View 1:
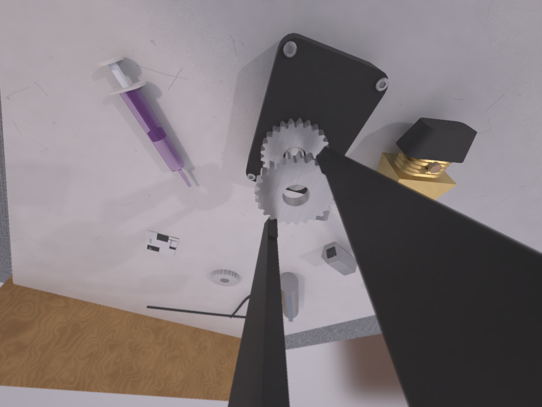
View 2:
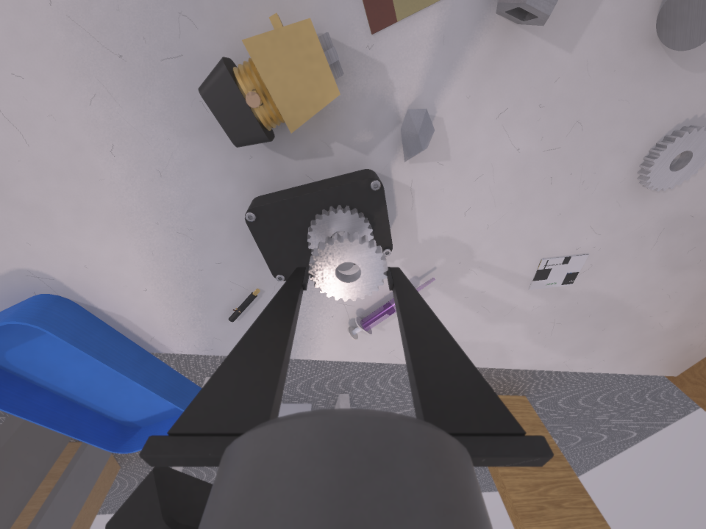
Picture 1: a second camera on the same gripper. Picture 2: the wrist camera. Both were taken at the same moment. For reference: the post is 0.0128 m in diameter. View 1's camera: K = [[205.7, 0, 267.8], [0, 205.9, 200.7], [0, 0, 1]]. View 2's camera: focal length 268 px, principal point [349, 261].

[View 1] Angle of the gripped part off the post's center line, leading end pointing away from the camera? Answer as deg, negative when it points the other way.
5

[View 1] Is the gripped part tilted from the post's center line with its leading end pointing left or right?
left

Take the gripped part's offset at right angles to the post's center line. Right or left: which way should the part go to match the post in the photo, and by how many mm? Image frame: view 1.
Right, 1.6 mm

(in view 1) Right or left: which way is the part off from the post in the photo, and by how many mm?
Left, 1.6 mm

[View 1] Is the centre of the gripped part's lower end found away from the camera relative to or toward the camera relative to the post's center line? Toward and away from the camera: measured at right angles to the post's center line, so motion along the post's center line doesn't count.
away

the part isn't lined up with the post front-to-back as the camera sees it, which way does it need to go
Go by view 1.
forward, toward the camera
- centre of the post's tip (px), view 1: [297, 182]
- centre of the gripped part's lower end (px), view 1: [294, 187]
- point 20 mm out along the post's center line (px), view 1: [299, 206]
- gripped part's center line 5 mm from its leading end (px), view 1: [295, 192]
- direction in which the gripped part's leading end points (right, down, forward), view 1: [0.00, -0.64, 0.77]
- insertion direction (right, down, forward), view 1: [0.04, -0.70, 0.71]
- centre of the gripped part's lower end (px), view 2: [348, 264]
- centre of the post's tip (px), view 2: [343, 262]
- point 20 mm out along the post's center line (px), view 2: [346, 283]
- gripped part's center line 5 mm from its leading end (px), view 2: [348, 269]
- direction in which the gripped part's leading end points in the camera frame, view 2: [0.00, -0.58, 0.82]
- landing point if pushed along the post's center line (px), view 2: [347, 262]
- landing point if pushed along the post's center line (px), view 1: [294, 185]
